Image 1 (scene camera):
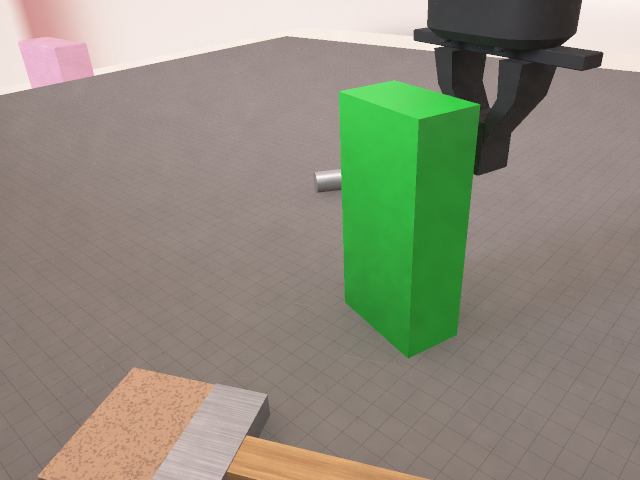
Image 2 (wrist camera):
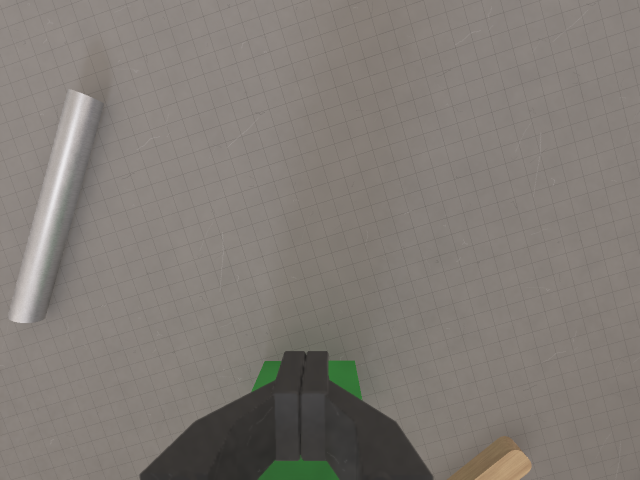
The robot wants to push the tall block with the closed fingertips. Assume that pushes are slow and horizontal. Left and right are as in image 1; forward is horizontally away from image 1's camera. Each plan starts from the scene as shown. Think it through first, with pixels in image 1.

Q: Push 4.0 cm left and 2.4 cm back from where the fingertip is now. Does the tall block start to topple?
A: Center of mass: (401, 220)
Path: (480, 166) to (412, 188)
The push is 8.1 cm up, and the edge of the base is 1.7 cm past the center of mass.
Tipping takes table friction over about 0.2, and most tables have more.
Answer: Yes

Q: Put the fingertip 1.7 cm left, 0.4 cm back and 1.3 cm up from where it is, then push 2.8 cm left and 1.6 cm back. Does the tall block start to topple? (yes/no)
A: Center of mass: (401, 220)
Path: (452, 146) to (403, 159)
The push is 9.4 cm up, and the edge of the base is 1.7 cm past the center of mass.
Tipping takes table friction over about 0.2, and most tables have more.
Answer: yes

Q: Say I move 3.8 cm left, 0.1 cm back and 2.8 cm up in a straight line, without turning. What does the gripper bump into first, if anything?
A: Path of the gripper's tip: (480, 166) to (411, 117)
Height above the table: 8.1 cm to 10.9 cm
After 3.1 cm, a finger hits the tall block at (429, 142).
Answer: The tall block
